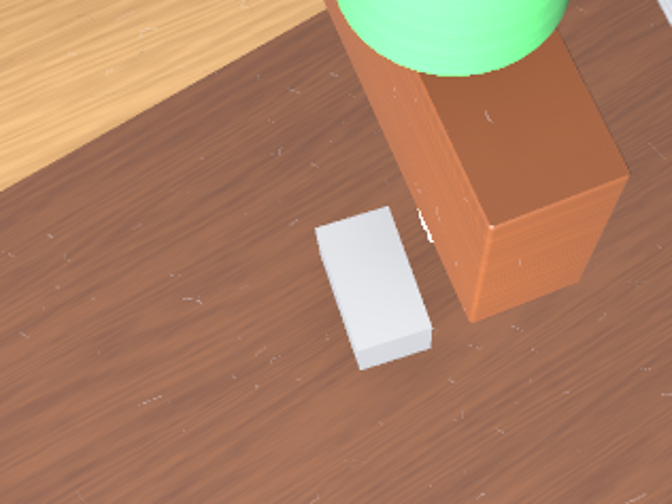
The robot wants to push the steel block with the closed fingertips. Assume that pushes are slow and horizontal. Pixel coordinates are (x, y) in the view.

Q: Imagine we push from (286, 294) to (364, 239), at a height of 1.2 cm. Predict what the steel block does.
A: It slides, and turns clockwise by about 40° (seen from above).
